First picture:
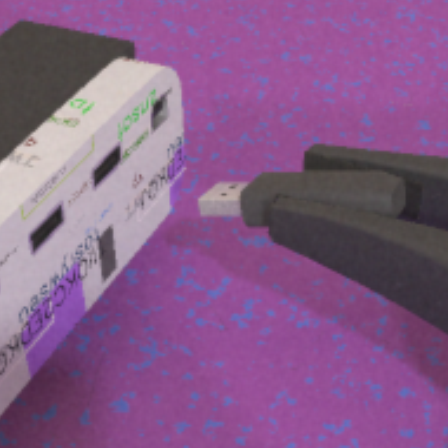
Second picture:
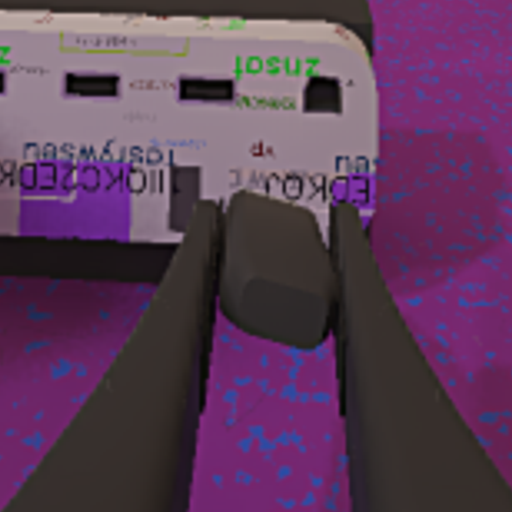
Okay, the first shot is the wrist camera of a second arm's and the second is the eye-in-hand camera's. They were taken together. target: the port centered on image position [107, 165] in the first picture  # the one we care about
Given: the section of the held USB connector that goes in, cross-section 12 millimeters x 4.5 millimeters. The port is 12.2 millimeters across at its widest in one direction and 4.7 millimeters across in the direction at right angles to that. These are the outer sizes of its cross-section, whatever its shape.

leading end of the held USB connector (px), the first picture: (209, 199)
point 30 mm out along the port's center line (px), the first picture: (221, 196)
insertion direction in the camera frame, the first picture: [-0.89, -0.26, 0.37]
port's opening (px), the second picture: (206, 89)
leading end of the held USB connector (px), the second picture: (266, 206)
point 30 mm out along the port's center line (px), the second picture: (185, 157)
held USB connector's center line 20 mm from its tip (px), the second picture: (271, 242)
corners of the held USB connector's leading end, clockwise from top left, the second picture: (240, 185), (298, 202), (292, 227), (233, 210)
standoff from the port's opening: 19.1 mm
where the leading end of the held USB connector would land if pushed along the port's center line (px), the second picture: (270, 157)
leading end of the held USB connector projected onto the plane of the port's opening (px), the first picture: (141, 181)
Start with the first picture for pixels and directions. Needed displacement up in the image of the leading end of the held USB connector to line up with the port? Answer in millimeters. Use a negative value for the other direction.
1.4
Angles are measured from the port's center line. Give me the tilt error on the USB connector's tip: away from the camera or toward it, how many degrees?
Away from the camera, 5°
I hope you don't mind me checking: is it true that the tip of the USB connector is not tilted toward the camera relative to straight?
Yes
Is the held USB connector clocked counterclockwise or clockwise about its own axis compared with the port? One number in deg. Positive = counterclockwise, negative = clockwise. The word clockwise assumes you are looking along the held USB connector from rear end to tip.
-14
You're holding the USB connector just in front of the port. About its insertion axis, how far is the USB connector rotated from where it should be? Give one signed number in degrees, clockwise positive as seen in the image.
+14°
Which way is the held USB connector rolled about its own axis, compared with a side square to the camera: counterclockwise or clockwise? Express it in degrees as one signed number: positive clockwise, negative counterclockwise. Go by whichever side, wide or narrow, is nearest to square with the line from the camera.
-20
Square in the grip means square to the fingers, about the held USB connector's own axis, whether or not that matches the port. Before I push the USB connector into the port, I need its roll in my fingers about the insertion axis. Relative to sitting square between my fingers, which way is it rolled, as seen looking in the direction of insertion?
Clockwise
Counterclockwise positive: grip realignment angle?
+14°
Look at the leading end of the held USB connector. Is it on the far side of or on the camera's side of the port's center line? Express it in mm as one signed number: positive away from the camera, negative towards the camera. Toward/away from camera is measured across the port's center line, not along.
20.3
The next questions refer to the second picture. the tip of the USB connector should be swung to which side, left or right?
right
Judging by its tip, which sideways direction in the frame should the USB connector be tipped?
Right
